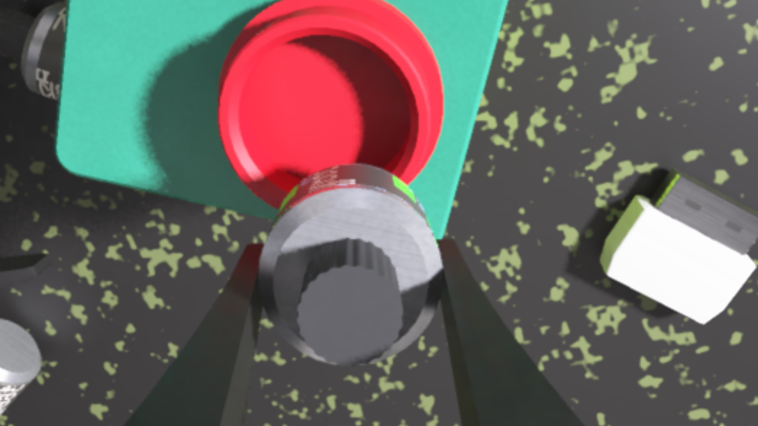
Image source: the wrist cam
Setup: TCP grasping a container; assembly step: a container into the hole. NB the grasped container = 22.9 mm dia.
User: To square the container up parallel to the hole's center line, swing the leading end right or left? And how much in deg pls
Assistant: right, 2°
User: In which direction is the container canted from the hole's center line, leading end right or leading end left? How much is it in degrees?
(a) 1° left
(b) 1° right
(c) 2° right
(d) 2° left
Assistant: d
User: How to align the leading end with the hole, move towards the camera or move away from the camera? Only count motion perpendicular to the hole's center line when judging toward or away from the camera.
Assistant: towards
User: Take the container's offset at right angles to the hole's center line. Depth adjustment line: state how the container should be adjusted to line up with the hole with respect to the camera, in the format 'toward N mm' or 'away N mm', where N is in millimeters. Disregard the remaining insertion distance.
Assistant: toward 15 mm
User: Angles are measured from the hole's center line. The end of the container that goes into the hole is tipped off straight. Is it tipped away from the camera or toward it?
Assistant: away
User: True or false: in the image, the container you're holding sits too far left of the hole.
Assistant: False
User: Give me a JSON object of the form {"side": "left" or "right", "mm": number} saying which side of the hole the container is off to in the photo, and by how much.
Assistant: {"side": "right", "mm": 9}
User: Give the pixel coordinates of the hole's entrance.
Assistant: [323, 123]
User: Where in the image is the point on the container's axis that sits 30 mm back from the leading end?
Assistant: [350, 301]
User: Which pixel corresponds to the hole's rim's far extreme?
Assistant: [301, 200]
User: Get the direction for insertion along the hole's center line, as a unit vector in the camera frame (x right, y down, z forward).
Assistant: [0.04, -0.35, 0.94]
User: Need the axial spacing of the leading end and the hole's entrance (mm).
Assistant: 3 mm
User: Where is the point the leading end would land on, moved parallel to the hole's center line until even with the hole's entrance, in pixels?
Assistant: [353, 230]
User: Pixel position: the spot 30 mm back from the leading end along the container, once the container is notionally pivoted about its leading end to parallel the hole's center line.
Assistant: [329, 341]
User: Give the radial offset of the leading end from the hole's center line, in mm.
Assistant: 17 mm
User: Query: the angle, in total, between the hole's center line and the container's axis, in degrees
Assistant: 11°
